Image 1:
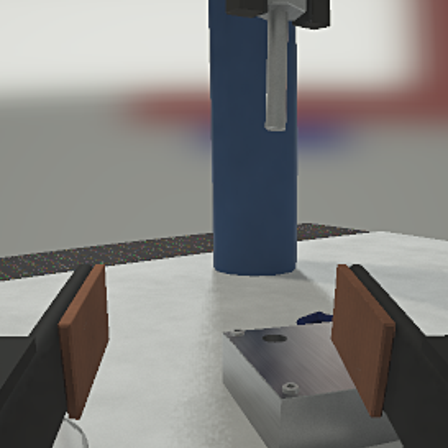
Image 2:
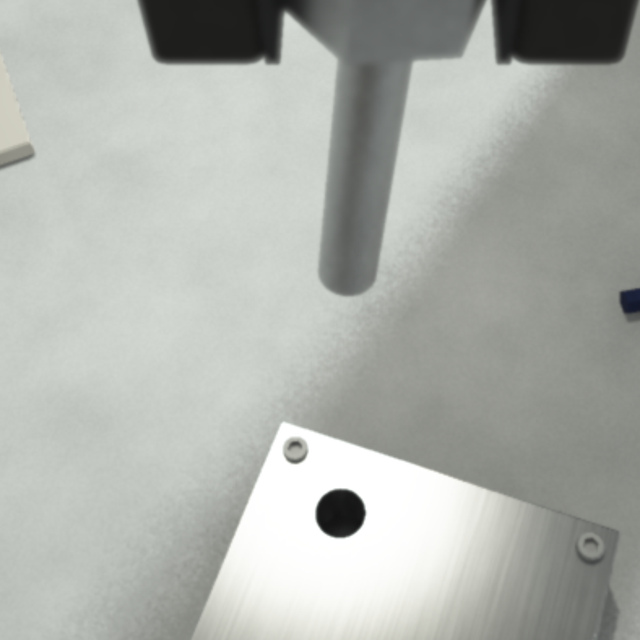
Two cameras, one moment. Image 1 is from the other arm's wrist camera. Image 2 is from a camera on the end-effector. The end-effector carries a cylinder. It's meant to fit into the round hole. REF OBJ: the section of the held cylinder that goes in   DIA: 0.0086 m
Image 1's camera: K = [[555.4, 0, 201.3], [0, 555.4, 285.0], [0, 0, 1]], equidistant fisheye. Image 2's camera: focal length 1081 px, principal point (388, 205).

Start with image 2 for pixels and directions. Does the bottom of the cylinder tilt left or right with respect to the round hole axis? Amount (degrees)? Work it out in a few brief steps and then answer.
Bottom at (346, 274)
30 mm back along its center line: (364, 137)
If it were straight, that would be at (339, 148)
The difference has a component of 26.6 px right
At about 8.02 px/mm, that's 26.6 / 8.02 = 3.3 mm
Its rear end leans asin(3.3 / 30) = 6° that way, so its bottom points left
Final answer: left, 6°
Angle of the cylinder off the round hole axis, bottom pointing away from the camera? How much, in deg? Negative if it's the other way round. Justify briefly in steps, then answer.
Bottom at (346, 274)
30 mm back along its center line: (364, 137)
If it were straight, that would be at (339, 148)
The difference has a component of 9.8 px away from the camera
At about 6.34 px/mm, that's 9.8 / 6.34 = 1.5 mm
Its rear end leans asin(1.5 / 30) = 3° that way, so its bottom points towards the camera
Final answer: -3
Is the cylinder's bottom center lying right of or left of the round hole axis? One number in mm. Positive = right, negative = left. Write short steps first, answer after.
Bottom at (346, 274), round hole at (340, 513)
Gap along the axis ≈ 89.0 mm
Pushed straight in, it lands at (359, 489)
Its miss has a component of 21.2 px right
Scale that way ≈ 4.7 px/mm
Offset = 21.2 / 4.7 = 4.5 mm
Final answer: 4.5
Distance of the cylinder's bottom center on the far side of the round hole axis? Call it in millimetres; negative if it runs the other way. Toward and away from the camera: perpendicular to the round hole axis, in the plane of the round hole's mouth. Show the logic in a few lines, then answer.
Image 2: bottom at (346, 274), round hole at (340, 513)
Image 1: bottom at (275, 129), round hole at (274, 338)
Let g be the gap along the axis, d the offset away from image 2's camera, and s the offset to the right in image 2
s ≈ 4.5 mm
In image 2 it looks 33.4 mm out along the axis: 0.33 g + 0.94 d - 0.03 s = 33.4
In image 1 it looks 86.4 mm out along the axis: 0.95 g + 0.22 d + 0.22 s = 86.4
Solving: g = 88.9 mm, d = 4.5 mm
Final answer: 4.5
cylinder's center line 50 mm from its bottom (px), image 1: (277, 19)
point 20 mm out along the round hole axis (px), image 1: (275, 293)
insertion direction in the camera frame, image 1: [0.02, 0.97, 0.22]
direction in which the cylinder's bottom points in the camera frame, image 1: [-0.04, 0.99, 0.12]
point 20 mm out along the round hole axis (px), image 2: (336, 478)
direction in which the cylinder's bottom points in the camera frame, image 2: [-0.10, 0.62, 0.78]
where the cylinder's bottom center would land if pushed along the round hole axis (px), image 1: (274, 333)
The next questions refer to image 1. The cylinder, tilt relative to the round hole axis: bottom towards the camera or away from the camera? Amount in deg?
towards, 7°
